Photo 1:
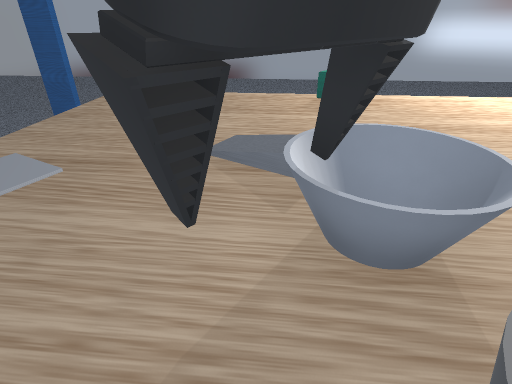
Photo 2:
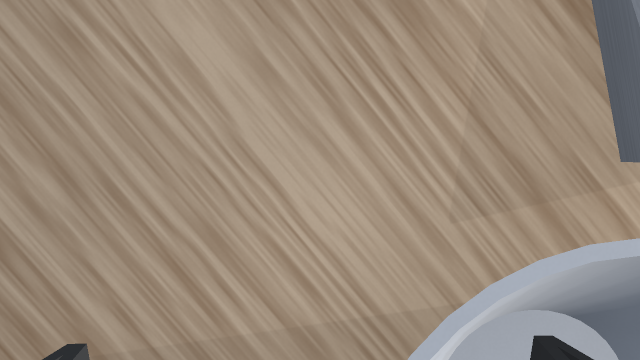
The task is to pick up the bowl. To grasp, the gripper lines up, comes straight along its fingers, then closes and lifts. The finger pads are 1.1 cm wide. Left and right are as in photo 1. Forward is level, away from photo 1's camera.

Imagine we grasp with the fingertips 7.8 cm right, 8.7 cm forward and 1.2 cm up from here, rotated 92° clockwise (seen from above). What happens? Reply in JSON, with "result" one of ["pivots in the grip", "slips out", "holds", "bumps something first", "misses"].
{"result": "misses"}
